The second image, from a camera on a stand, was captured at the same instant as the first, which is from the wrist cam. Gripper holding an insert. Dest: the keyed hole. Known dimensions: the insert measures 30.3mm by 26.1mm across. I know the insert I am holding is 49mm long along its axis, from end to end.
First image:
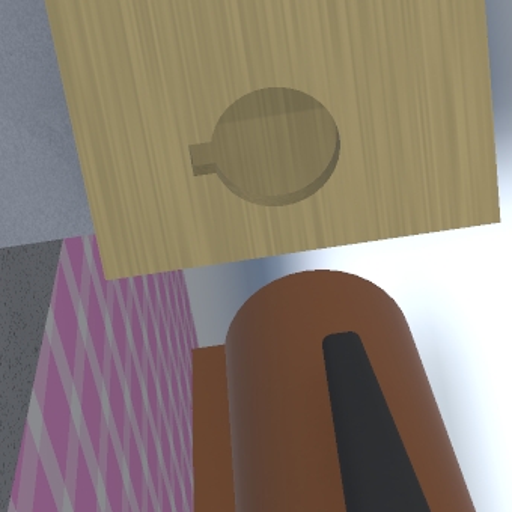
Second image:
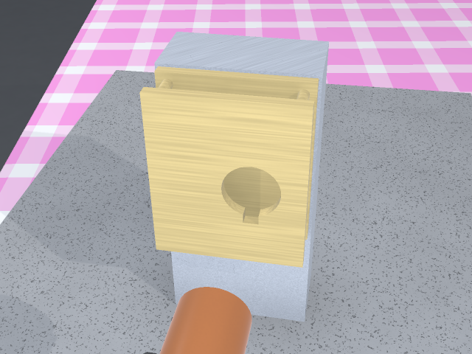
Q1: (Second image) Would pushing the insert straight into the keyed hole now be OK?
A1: Yes. It's lined up and straight, so push it straight in.
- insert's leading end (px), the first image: (317, 352)
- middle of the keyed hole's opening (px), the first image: (275, 148)
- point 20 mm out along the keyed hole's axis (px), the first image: (284, 190)
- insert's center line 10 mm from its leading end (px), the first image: (326, 396)
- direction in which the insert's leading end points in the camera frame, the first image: [0.00, -0.35, 0.94]
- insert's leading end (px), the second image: (214, 315)
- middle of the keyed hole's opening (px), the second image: (250, 192)
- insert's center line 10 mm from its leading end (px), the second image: (207, 337)
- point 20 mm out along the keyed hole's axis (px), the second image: (242, 220)
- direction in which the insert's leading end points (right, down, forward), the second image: [0.19, -0.56, 0.81]
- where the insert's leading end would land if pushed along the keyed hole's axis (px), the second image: (251, 192)
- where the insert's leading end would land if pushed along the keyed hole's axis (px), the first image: (275, 148)
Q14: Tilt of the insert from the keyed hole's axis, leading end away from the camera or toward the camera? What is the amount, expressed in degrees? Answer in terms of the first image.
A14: 0 deg
